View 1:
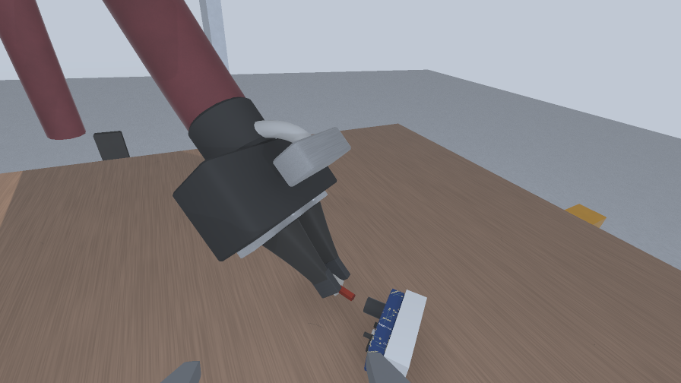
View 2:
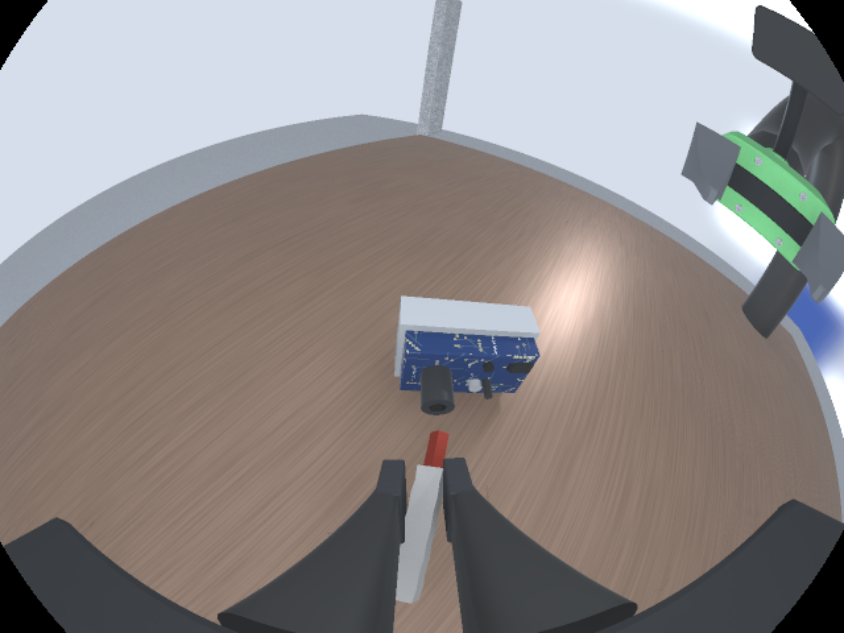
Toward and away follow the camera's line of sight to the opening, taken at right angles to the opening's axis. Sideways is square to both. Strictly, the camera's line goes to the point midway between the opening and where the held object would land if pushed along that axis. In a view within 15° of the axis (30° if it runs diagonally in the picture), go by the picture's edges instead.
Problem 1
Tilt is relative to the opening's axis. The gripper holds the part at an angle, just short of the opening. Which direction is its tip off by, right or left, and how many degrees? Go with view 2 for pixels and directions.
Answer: Right, 13 degrees

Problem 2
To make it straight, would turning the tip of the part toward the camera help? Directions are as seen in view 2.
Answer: Yes

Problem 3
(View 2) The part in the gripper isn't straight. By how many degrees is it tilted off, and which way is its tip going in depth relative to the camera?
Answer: 2°, tip away from the camera

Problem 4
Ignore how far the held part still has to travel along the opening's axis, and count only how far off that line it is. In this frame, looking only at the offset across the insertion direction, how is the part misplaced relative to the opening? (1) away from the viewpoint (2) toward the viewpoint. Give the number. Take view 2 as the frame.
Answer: 2
